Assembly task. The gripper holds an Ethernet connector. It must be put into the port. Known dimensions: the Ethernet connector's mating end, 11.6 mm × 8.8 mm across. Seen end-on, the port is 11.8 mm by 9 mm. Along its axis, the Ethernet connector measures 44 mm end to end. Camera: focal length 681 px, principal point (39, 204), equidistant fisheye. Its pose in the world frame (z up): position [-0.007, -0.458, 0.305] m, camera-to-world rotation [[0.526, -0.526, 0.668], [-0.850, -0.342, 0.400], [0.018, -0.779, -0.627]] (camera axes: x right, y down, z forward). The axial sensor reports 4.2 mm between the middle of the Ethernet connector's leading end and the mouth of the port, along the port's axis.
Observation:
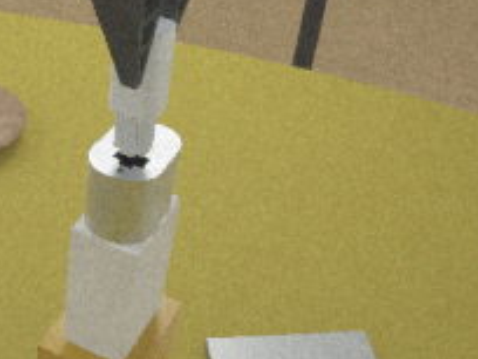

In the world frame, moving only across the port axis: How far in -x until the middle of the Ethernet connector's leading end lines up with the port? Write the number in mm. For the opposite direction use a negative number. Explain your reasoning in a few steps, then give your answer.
Move right ≈ -0.1 mm, along [0.37, -0.93, 0.00]
Move away from the camera ≈ 0.0 mm, along [0.93, 0.37, 0.00]
x: -0.1 × 0.37 + 0.0 × 0.93 = 0.0 mm
Answer: 0.0

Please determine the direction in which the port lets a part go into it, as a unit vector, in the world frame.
[0.00, 0.00, -1.00]

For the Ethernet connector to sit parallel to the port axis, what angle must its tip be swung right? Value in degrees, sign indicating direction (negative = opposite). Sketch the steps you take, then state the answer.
Tip at (132, 147)
20 mm back along its center line: (138, 94)
If it were straight, that would be at (138, 94)
The difference has a component of 0.0 px left
At about 3.22 px/mm, that's 0.0 / 3.22 = 0.0 mm
Its top leans asin(0.0 / 20) = 0° that way
Answer: 0

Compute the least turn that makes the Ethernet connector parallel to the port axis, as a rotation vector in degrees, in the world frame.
[0, 0, 0]

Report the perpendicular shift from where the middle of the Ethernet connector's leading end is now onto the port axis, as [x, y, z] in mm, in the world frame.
[0.0, 0.1, 0.0]

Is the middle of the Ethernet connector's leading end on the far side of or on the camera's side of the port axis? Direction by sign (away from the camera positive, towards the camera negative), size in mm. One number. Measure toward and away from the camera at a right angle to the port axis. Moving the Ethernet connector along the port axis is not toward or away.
0.0

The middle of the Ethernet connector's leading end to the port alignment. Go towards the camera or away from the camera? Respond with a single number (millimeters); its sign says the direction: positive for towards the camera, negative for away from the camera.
0.0
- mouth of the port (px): (131, 158)
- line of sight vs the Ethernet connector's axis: 56°
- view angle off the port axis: 56°
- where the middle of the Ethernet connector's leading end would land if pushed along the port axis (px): (131, 158)
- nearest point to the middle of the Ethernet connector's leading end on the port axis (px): (132, 147)
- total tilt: 0°
